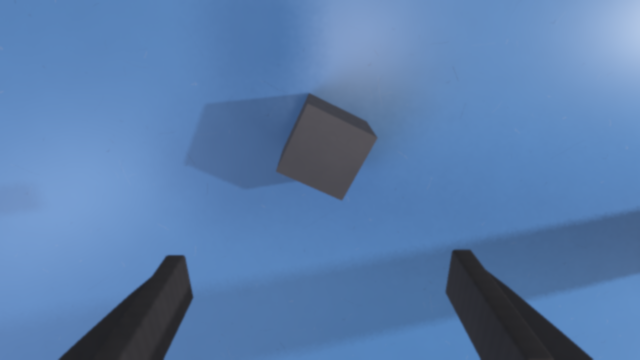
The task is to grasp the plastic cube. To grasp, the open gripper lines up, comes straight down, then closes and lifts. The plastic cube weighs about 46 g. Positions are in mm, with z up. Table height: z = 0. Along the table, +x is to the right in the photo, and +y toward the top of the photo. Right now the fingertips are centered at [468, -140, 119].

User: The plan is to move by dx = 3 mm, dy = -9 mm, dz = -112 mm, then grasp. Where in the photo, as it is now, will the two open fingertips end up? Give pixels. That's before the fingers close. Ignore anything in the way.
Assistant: [263, 165] and [379, 163]

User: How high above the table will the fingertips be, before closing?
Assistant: 7 mm

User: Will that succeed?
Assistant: No

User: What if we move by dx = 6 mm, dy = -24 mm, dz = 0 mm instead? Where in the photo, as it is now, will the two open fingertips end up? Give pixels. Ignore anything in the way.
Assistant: [222, 342] and [456, 337]

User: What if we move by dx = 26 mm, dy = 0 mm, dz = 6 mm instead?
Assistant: [287, 291] and [560, 285]
